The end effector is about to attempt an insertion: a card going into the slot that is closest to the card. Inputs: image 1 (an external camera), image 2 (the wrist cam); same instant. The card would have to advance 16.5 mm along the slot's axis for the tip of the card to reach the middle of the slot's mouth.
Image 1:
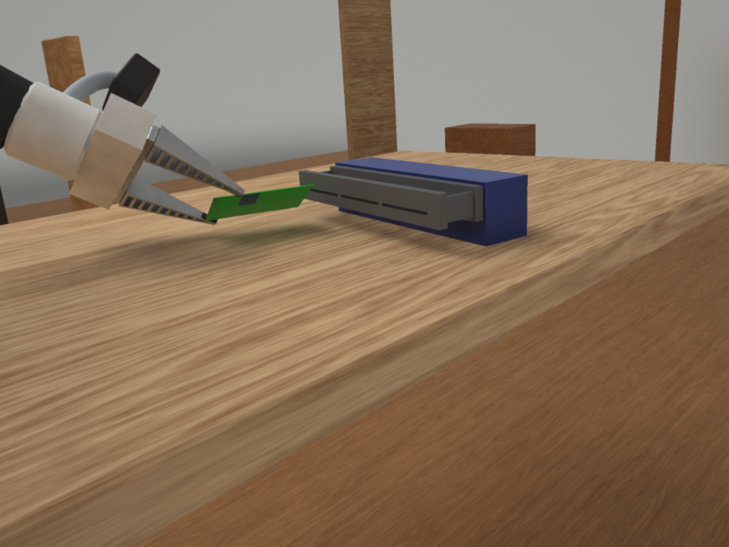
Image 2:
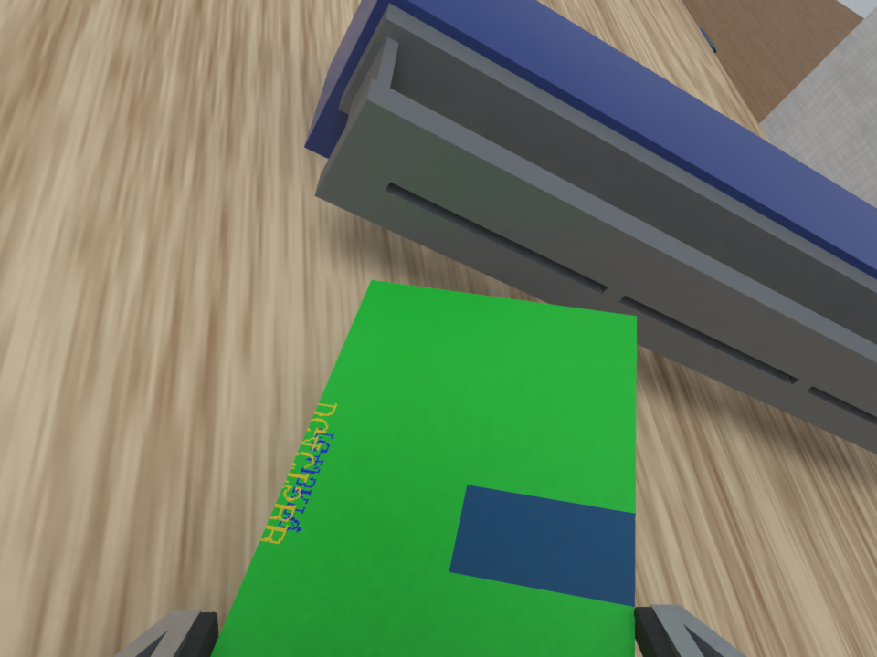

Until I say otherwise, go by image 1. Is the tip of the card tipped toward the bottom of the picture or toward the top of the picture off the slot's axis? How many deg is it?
1° down

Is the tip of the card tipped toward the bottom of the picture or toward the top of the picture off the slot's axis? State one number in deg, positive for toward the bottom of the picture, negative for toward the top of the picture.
1

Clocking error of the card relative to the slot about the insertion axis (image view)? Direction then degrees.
CCW 29 deg

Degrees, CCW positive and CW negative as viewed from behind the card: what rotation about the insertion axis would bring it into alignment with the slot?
-29°

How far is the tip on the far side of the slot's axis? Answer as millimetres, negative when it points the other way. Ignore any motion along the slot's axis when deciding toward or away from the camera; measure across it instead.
-0.1

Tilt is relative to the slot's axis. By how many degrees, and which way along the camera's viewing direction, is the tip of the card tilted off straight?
9° toward the camera

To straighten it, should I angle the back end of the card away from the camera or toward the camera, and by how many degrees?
Toward the camera, 9 degrees
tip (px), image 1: [305, 196]
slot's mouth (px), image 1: [321, 191]
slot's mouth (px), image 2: [502, 241]
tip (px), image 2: [500, 298]
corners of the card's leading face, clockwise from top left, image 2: [377, 280], [629, 314], [628, 317], [378, 283]
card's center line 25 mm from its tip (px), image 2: [481, 386]
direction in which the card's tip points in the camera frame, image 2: [0.20, -0.66, 0.73]
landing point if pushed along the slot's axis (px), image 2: [500, 245]
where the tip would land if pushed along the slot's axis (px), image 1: [321, 193]
